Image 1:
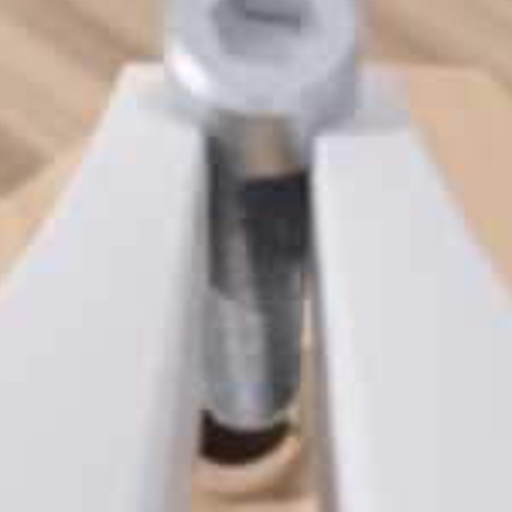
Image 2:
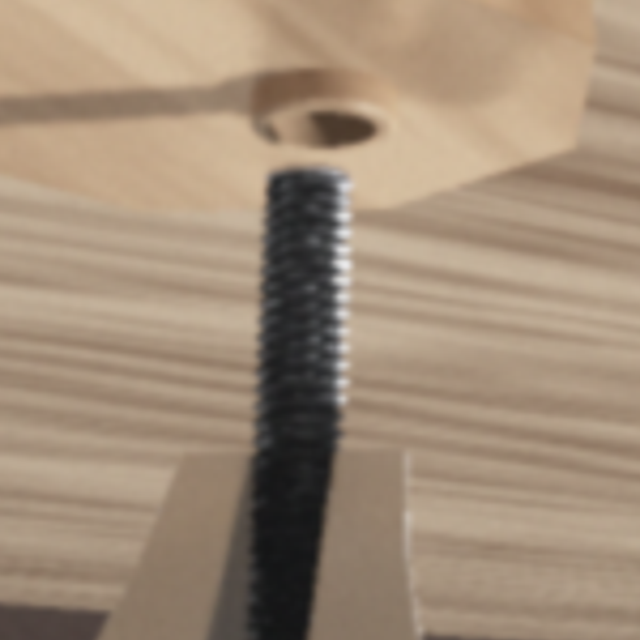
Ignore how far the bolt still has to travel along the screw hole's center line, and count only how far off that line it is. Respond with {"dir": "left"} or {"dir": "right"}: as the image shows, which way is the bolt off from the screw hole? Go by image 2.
{"dir": "left"}

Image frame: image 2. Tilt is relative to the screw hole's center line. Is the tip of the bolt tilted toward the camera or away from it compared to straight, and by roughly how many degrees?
Toward the camera, 2°
